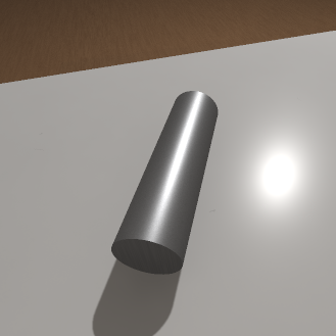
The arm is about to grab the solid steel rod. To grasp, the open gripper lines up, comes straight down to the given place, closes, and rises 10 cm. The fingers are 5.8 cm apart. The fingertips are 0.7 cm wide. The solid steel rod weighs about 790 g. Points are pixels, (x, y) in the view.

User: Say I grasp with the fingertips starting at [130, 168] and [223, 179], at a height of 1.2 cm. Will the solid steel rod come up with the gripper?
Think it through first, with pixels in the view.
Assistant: Way in: clear.
The fingers overlap it by 2.2 cm from their tips.
Width at the pads: 3.2 cm
Once gripped, the pads press on it head-on.
Weight: about 790 g
Center of mass: [177, 166], 0.2 cm horizontally from the middle of where it's gripped
The pads can hold that.
Answer: Yes
